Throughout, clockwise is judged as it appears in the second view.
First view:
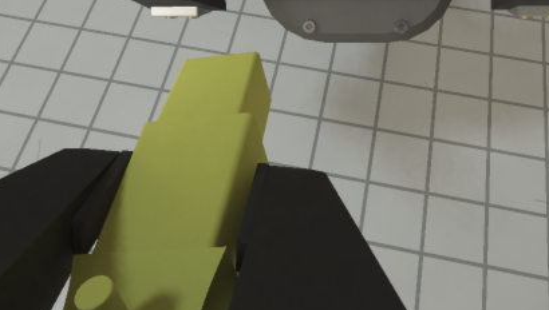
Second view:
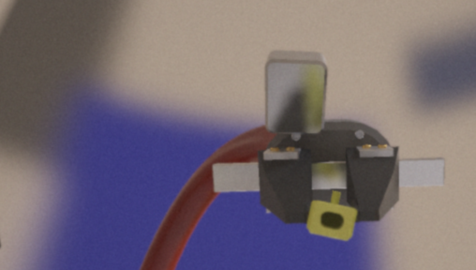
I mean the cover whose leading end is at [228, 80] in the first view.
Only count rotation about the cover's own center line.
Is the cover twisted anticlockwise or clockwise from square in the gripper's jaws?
clockwise
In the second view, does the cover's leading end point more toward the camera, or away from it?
toward
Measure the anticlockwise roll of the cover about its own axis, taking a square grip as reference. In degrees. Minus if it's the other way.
-14
